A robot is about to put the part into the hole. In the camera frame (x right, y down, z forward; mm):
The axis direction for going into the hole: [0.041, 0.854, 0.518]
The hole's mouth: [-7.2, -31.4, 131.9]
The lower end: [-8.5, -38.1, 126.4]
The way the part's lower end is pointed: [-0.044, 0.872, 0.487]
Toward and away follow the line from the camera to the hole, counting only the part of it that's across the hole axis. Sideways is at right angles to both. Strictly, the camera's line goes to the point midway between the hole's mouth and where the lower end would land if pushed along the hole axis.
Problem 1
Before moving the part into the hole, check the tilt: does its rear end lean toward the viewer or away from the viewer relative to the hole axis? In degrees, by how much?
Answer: Away, 2 degrees
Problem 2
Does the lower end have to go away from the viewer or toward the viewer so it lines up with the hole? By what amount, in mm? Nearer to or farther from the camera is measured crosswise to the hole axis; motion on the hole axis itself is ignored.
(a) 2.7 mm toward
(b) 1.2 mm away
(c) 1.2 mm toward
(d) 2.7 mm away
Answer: b
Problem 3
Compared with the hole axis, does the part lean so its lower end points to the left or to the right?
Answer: Left
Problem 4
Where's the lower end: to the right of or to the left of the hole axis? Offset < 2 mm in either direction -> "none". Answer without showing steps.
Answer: none
